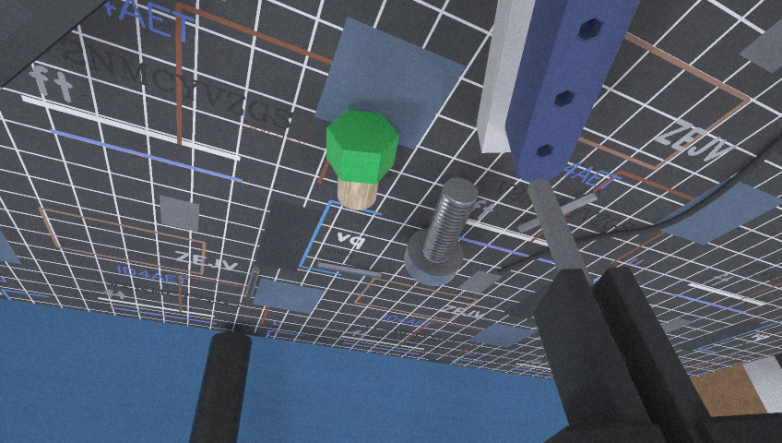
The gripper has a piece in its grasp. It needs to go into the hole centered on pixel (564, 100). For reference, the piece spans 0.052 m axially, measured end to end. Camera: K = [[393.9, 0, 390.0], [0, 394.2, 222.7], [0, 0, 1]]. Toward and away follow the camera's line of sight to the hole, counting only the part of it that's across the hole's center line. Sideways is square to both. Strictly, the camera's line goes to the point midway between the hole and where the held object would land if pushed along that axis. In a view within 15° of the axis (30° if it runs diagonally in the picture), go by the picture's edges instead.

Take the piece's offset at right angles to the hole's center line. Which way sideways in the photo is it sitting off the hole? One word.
left
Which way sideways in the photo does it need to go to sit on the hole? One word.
right
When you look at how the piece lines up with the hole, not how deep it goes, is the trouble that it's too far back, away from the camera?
No
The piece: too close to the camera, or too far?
Too close
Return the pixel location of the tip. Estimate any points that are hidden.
(537, 184)
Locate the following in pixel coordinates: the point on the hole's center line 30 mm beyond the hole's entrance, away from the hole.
(591, 162)
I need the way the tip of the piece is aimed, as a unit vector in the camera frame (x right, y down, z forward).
[-0.07, -0.79, 0.61]
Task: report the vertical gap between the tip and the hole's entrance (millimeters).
39.1 mm
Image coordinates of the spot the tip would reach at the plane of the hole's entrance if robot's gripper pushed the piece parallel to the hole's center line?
(512, 99)
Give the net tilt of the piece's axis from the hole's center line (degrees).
4°
